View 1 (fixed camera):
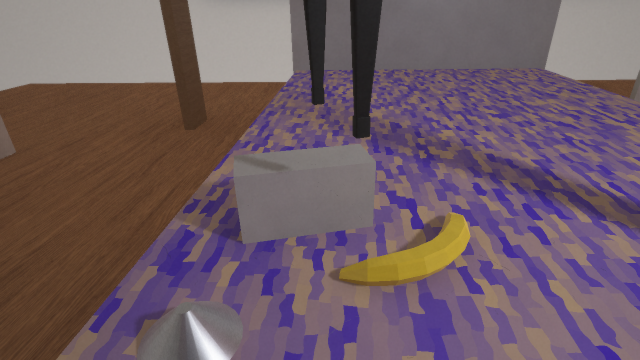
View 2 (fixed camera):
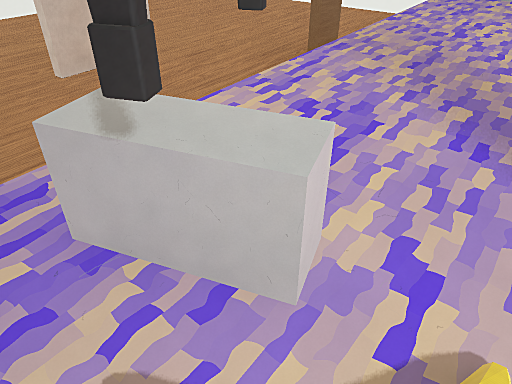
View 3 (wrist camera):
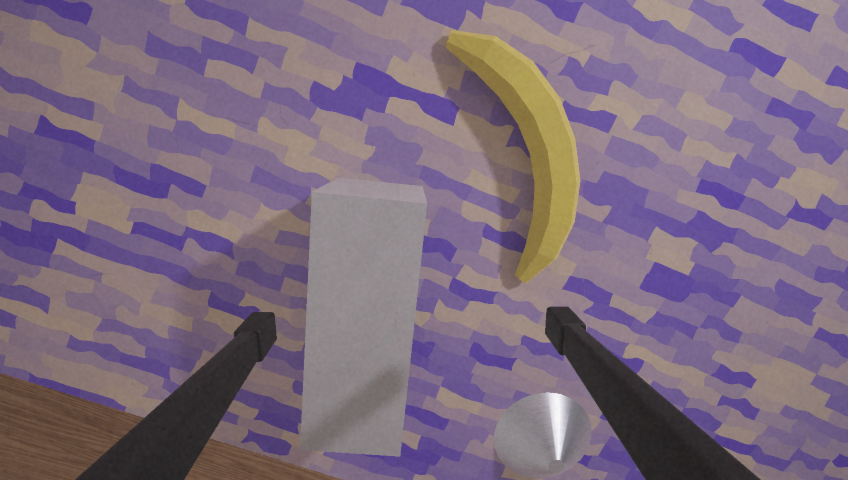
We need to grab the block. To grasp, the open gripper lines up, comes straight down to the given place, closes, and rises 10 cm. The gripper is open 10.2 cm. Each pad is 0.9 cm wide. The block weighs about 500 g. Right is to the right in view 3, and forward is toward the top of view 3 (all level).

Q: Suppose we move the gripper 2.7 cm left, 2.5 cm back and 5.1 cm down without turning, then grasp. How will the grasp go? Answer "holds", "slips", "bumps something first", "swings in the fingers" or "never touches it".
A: holds
